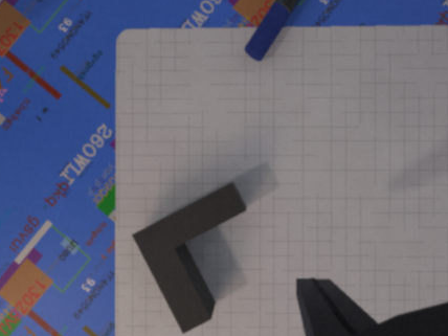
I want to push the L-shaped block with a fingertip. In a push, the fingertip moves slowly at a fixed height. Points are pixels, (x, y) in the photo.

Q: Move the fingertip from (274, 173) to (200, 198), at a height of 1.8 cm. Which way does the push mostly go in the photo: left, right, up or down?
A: left

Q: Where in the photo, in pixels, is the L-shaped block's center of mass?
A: (188, 246)

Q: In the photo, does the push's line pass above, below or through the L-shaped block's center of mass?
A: Above it

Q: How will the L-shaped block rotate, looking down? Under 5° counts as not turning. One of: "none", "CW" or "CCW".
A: CCW
